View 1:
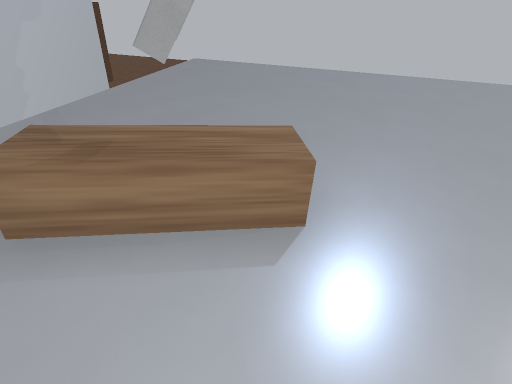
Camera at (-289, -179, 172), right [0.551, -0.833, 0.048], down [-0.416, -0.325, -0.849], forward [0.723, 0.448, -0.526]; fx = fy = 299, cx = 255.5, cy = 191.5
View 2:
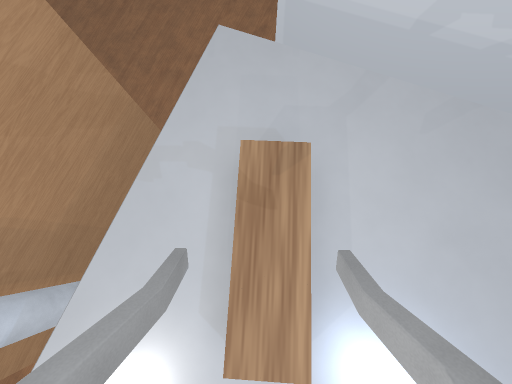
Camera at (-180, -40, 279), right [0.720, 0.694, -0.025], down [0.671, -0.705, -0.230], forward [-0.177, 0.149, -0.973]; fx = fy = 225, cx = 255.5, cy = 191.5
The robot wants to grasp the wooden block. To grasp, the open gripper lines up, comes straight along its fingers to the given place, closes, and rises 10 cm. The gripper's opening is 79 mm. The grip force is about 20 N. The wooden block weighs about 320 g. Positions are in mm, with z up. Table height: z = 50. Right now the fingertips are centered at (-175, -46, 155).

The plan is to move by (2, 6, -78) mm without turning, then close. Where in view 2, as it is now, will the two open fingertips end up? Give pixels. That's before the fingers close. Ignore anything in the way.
(222, 249) and (313, 250)

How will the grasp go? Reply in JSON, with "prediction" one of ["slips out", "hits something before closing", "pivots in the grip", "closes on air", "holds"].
{"prediction": "holds"}
